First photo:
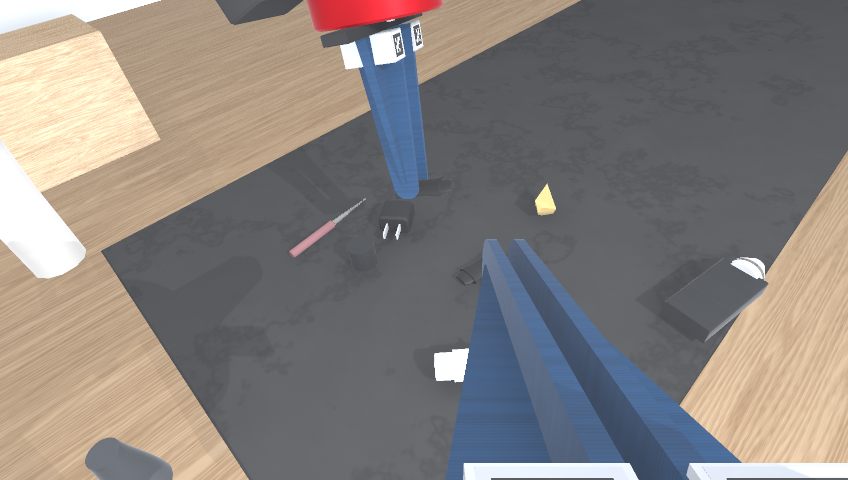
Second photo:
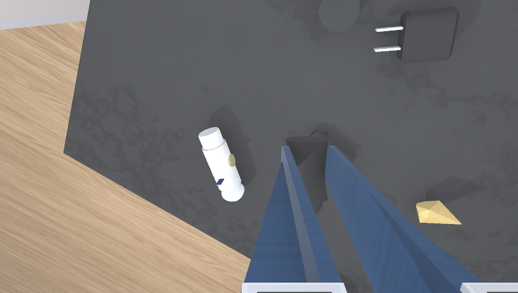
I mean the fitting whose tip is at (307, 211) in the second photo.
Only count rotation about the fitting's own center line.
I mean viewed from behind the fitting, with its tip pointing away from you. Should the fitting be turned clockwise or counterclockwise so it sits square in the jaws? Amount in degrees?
13 deg counterclockwise
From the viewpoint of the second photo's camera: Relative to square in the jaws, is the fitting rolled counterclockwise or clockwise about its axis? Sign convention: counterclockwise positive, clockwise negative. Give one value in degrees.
-13
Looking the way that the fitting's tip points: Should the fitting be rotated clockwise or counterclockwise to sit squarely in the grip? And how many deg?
13 deg counterclockwise
